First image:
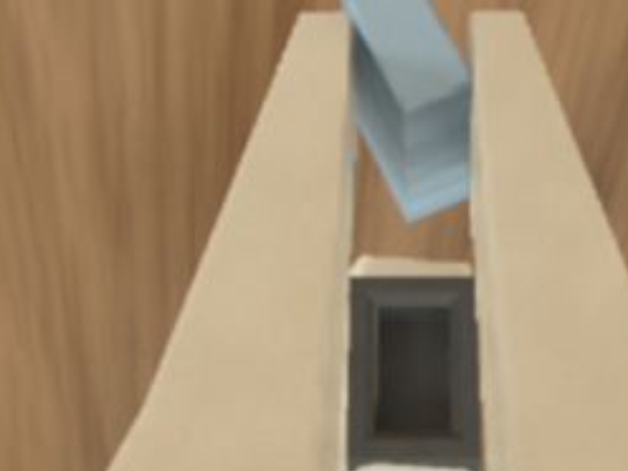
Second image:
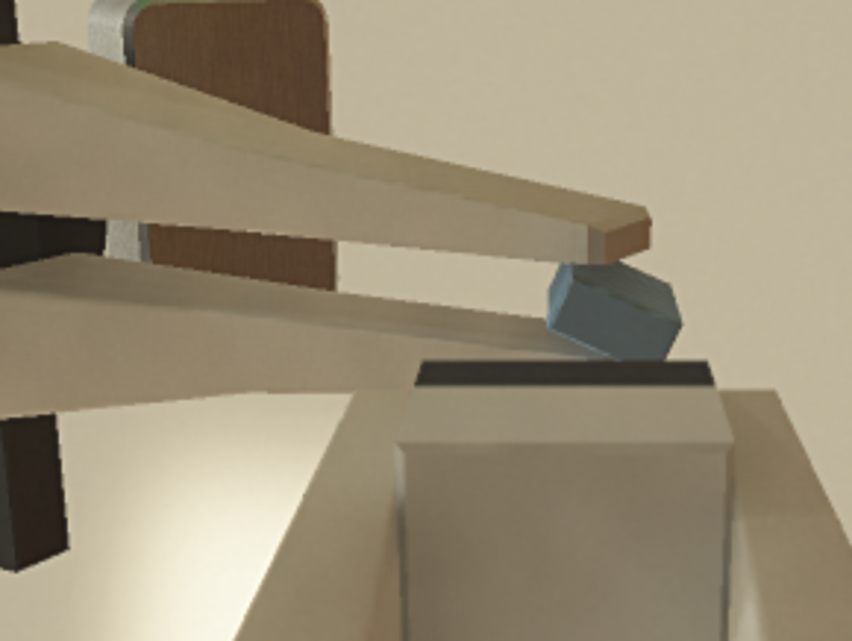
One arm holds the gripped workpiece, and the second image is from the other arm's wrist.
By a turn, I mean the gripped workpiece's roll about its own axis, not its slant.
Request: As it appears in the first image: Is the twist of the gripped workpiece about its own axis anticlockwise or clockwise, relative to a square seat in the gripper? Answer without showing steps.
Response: anticlockwise
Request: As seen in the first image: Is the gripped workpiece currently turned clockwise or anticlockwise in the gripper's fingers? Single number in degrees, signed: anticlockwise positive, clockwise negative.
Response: 25
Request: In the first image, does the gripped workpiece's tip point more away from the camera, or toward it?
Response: away
